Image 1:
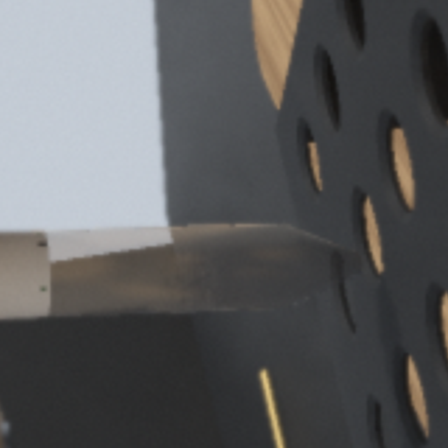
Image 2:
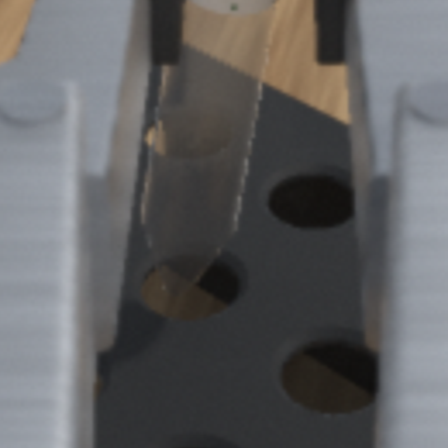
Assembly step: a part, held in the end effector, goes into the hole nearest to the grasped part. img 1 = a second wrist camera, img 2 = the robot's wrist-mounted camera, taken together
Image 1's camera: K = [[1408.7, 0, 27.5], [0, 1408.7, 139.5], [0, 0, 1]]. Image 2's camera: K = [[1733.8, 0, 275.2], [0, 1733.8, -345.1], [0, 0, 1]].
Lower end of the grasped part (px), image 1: [358, 263]
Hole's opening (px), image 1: [365, 237]
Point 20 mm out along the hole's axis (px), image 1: [209, 261]
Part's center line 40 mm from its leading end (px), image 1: [37, 273]
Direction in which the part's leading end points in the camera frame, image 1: [0.99, -0.02, 0.11]
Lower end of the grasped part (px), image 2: [176, 288]
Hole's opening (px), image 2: [190, 280]
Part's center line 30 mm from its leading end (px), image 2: [215, 59]
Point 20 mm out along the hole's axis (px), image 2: [187, 127]
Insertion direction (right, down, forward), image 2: [0.00, 0.95, 0.32]
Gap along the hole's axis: 2 mm
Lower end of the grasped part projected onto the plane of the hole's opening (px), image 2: [176, 304]
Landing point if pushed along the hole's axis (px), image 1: [375, 260]

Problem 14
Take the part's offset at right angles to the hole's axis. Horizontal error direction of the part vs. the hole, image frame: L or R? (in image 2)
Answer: L

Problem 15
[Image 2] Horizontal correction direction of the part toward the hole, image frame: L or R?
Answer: R

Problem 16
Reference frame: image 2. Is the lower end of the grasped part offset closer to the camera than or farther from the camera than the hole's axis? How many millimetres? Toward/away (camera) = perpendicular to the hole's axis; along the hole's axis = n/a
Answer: Closer, 4 mm

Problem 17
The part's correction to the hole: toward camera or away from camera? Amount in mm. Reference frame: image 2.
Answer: Away from camera, 4 mm.

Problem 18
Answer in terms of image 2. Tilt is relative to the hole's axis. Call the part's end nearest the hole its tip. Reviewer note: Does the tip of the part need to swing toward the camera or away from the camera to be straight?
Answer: The tip needs to swing 3° toward the camera.

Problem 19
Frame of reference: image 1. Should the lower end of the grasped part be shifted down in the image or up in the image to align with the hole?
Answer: Up

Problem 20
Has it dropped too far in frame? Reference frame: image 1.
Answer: Yes
